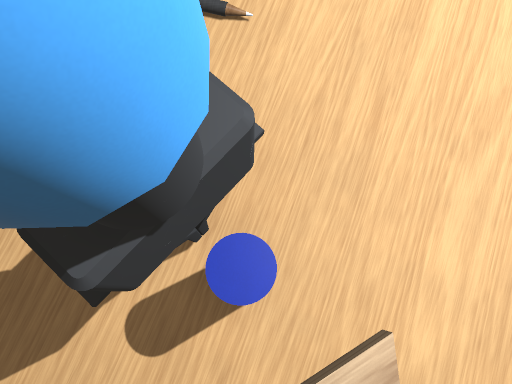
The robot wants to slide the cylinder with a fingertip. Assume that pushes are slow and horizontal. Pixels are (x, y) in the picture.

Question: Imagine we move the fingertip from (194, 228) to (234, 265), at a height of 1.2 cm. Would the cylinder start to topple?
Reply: No.
